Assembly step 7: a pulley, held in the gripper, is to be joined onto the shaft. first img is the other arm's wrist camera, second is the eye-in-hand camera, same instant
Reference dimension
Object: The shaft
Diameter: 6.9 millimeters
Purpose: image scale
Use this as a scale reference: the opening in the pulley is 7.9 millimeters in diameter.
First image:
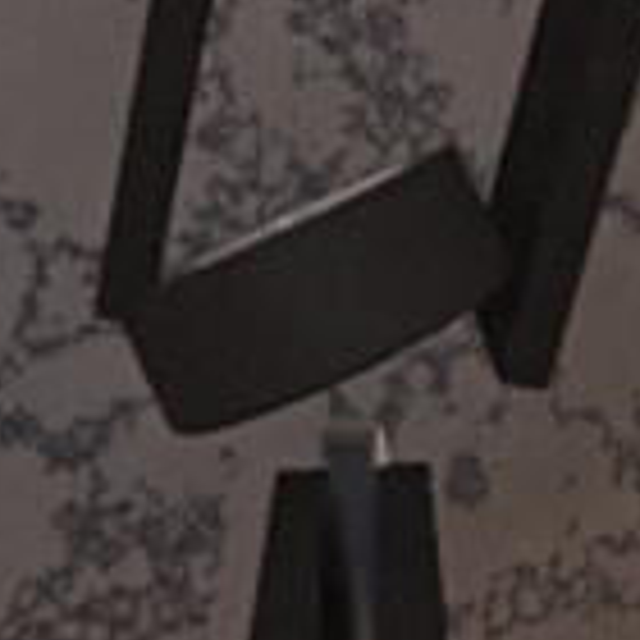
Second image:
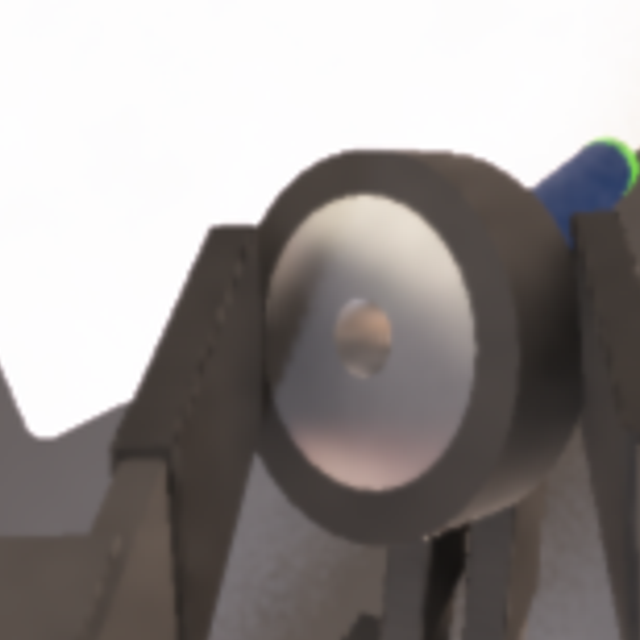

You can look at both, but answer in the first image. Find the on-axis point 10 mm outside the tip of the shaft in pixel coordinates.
(344, 333)
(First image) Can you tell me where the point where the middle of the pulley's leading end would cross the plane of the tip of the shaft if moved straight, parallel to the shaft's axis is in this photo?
(349, 425)
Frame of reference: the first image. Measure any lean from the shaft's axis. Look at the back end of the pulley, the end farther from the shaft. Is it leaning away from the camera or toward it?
Away
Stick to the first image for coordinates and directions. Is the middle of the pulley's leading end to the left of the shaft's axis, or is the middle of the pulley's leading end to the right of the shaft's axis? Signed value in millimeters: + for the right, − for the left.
-0.2
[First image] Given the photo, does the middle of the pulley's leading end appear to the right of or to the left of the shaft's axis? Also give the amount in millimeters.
0.2 mm left
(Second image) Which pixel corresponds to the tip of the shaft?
(463, 307)
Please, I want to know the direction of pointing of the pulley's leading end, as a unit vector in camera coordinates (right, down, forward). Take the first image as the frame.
[0.42, 0.91, -0.02]
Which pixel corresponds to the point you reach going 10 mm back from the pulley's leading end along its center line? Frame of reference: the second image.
(391, 333)
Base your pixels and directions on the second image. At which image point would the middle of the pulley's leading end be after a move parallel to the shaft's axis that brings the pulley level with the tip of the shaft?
(462, 307)
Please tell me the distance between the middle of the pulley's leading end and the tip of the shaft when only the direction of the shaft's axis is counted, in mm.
8.3
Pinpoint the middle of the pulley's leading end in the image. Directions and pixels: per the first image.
(343, 349)
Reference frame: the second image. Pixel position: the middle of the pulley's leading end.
(444, 325)
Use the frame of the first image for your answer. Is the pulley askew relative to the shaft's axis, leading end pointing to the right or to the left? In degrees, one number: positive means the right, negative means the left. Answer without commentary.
+21
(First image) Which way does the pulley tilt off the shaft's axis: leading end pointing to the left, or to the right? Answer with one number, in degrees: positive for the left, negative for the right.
-21
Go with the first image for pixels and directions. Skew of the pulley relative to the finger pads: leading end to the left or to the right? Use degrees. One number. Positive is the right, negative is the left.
+35
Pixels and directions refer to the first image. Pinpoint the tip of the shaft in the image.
(350, 424)
